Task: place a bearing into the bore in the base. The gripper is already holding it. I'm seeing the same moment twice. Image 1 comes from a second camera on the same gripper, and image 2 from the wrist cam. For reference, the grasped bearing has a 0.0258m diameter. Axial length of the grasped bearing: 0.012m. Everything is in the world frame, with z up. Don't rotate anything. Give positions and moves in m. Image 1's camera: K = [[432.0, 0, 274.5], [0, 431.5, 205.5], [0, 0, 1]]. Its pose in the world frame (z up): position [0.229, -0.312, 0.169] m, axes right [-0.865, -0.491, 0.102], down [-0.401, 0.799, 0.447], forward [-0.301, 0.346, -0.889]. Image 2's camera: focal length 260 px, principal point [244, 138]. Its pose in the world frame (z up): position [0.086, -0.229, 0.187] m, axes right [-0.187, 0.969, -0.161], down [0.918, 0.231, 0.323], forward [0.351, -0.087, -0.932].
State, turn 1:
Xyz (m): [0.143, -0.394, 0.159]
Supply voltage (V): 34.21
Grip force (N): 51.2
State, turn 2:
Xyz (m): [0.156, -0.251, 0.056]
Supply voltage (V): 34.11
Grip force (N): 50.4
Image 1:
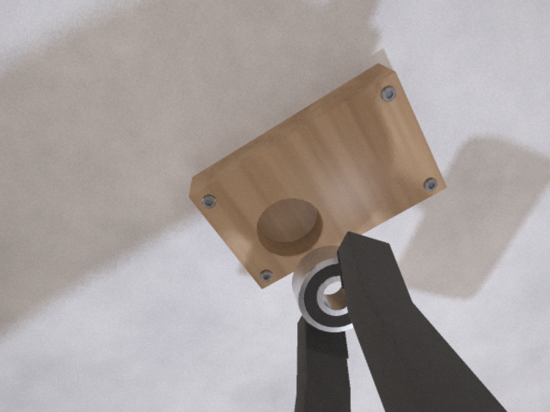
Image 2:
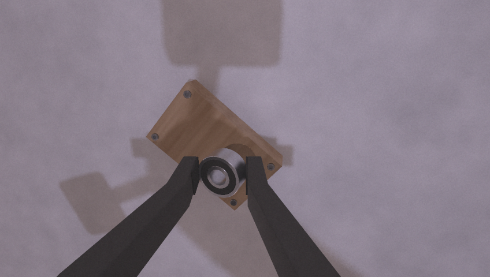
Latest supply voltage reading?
34.11 V

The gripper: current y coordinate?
-0.251 m

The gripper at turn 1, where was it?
[0.143, -0.394, 0.159]

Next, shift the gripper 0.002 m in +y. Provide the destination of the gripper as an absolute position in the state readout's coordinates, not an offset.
[0.156, -0.249, 0.056]
